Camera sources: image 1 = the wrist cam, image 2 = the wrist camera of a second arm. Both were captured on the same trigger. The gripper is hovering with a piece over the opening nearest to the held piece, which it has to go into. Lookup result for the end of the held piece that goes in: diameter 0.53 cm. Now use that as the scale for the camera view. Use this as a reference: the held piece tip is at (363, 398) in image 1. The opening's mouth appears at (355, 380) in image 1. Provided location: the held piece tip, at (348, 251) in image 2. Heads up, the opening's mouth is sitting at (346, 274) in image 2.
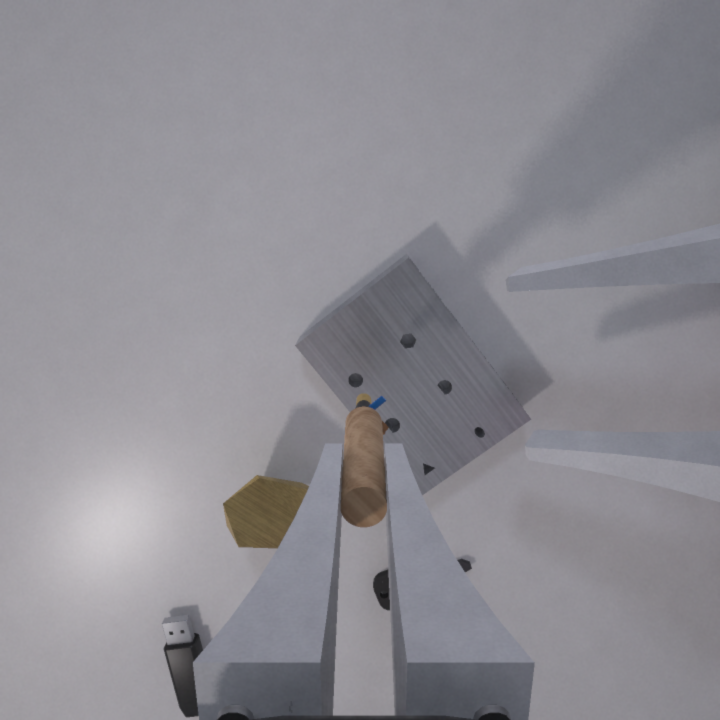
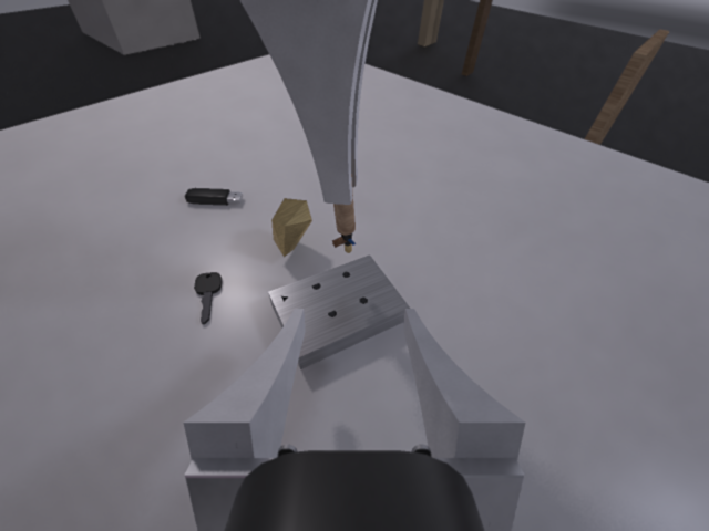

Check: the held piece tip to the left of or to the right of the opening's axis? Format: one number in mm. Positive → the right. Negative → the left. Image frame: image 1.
+3.5
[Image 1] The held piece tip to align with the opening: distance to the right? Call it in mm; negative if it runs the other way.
-3.5
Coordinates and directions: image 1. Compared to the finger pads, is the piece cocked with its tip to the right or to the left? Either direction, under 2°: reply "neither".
neither
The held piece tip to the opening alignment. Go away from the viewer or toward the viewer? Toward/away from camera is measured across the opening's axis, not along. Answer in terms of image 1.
away
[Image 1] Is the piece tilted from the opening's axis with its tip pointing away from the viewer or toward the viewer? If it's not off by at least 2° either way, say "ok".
toward
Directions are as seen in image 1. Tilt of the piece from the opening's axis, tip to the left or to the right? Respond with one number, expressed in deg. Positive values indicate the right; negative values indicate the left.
-1
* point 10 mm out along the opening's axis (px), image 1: (355, 387)
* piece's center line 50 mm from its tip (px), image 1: (363, 467)
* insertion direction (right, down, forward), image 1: [0.01, -0.25, 0.97]
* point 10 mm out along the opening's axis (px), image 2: (346, 265)
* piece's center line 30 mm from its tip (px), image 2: (344, 216)
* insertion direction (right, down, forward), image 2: [-0.04, 0.67, 0.75]
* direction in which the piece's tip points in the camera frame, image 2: [0.06, 0.67, 0.74]
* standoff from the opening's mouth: 29.0 mm
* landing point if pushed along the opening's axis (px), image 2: (347, 278)
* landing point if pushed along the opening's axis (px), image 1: (364, 376)
